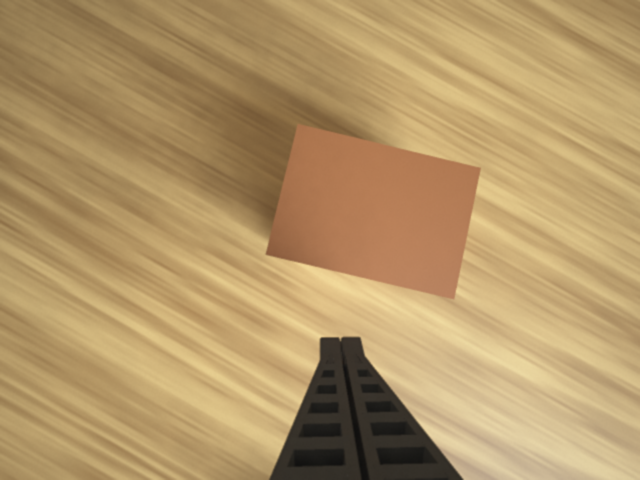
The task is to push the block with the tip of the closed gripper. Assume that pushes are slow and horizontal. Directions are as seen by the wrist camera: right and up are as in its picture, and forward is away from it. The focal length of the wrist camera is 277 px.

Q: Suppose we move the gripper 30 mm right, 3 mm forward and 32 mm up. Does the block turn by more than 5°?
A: Yes.

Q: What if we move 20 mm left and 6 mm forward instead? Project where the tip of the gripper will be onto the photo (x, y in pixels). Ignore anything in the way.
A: (290, 342)
